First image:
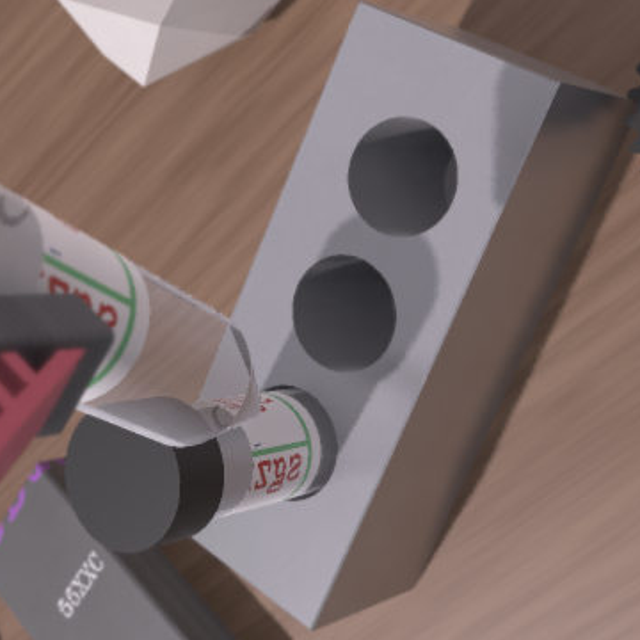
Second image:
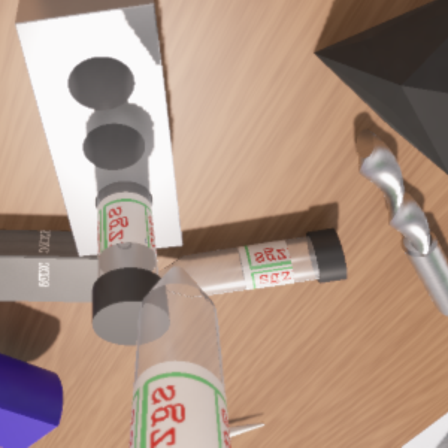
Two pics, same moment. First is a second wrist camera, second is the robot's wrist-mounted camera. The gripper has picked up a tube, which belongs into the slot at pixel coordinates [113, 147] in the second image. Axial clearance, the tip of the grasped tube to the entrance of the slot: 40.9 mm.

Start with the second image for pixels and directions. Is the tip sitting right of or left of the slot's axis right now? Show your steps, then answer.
Tip at [177, 273], slot at [113, 147]
Gap along the axis ≈ 40.9 mm
Pushed straight in, it lands at [161, 152]
Its miss has a component of 47.1 px right
Scale that way ≈ 3.55 px/mm
Offset = 47.1 / 3.55 = 13.3 mm
So: right
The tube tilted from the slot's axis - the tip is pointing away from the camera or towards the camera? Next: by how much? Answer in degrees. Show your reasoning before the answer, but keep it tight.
If it were straight, the tube would be seen about 54° from end-on
It's seen about 36° from end-on
Its rear end leans 54 - 36 = 18° towards the camera, so its tip points away from the camera
So: away, 18°
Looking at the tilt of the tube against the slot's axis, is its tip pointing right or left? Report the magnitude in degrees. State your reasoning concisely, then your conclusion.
Tip at [177, 273]
30 mm back along its center line: [178, 371]
If it were straight, that would be at [194, 403]
The difference has a component of 13.7 px left
At about 5.28 px/mm, that's 13.7 / 5.28 = 2.6 mm
Its rear end leans asin(2.6 / 30) = 5° that way, so its tip points right
So: right, 5°
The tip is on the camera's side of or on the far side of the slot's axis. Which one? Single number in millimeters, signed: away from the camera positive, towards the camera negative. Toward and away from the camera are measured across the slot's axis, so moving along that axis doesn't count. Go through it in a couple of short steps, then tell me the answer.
The second image: tip at [177, 273], slot at [113, 147]
The first image: tip at [246, 404], slot at [342, 313]
Let g be the gap along the axis, d the offset away from the second image's camera, and s the offset to the right in the second image
s ≈ 13.3 mm
In the second image it looks 29.6 mm out along the axis: 0.68 g + 0.73 d - 0.04 s = 29.6
In the first image it looks 10.3 mm across the axis (down is positive): 0.82 d + 0.57 s = 10.3
Solving: g = 40.8 mm, d = 3.3 mm
So: 3.3
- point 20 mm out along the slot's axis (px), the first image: [270, 318]
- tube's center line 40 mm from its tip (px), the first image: [60, 314]
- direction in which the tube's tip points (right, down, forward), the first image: [0.55, 0.35, 0.76]
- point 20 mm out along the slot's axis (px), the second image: [115, 200]
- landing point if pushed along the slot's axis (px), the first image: [403, 379]
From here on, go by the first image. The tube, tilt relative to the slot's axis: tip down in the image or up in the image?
down
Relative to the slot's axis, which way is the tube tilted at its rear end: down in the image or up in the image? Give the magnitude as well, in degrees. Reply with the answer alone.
up, 17°
